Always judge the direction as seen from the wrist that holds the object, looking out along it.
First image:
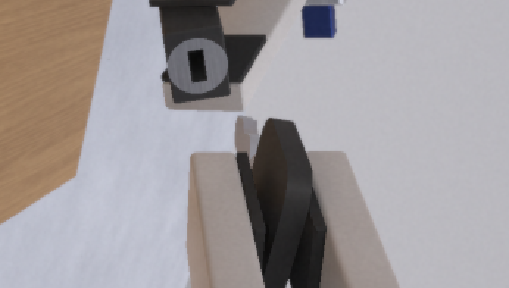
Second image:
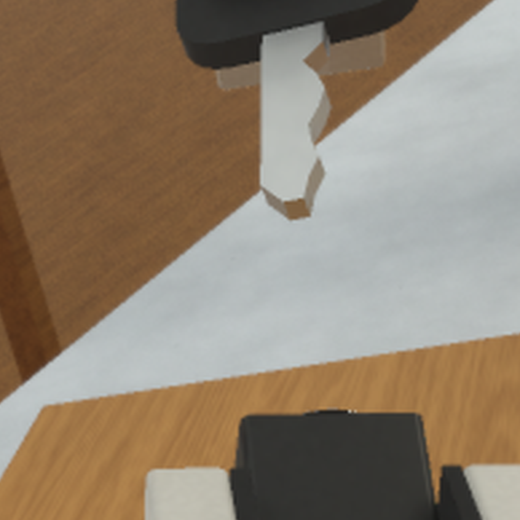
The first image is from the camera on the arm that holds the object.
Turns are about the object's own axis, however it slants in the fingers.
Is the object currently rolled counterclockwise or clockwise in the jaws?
clockwise
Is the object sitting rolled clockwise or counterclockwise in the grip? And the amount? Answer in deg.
10 degrees clockwise
